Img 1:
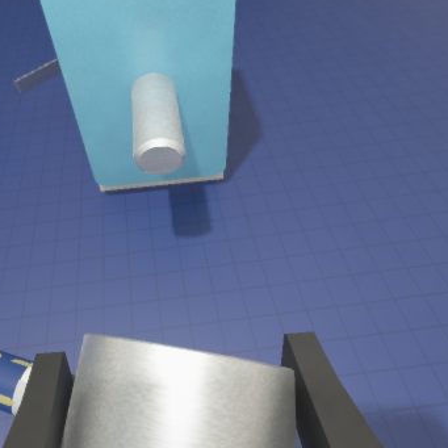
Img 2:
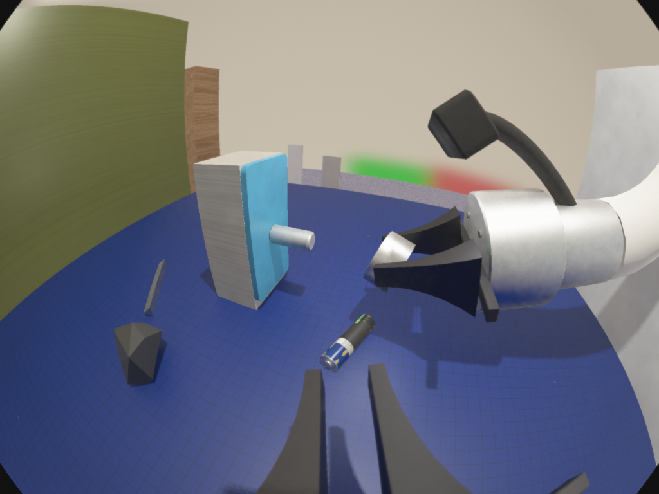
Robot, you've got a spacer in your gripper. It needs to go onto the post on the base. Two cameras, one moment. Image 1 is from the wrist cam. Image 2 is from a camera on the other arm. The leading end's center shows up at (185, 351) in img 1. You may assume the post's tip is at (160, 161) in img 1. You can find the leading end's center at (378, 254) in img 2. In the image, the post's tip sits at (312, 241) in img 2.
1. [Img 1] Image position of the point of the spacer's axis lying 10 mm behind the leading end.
(179, 414)

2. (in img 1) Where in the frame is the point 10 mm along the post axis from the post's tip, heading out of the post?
(163, 189)

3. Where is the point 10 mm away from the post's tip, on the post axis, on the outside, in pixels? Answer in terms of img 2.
(324, 244)

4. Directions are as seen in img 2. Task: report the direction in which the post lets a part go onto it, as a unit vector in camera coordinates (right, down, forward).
[-0.95, -0.20, 0.23]

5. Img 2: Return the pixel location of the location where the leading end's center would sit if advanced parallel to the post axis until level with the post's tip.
(312, 241)

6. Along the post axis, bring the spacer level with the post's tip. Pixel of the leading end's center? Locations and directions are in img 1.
(164, 160)

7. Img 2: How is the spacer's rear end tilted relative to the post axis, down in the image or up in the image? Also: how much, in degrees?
Down, 20°

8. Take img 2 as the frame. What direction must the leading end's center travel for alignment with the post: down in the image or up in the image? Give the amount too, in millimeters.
Down, 0.6 mm

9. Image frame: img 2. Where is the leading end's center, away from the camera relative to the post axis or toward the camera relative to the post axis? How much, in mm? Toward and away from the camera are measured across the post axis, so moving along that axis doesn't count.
Away, 1.0 mm

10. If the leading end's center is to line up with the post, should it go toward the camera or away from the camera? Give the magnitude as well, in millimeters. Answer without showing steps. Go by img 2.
Toward, 1.0 mm

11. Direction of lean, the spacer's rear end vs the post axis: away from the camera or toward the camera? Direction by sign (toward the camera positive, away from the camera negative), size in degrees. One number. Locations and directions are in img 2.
4

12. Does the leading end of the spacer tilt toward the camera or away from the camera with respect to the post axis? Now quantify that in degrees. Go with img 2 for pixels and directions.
Away, 4°

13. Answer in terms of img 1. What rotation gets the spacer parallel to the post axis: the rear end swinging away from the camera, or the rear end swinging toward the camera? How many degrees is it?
Toward, 16°

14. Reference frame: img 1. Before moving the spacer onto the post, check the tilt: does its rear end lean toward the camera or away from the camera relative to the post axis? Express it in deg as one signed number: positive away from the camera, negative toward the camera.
16
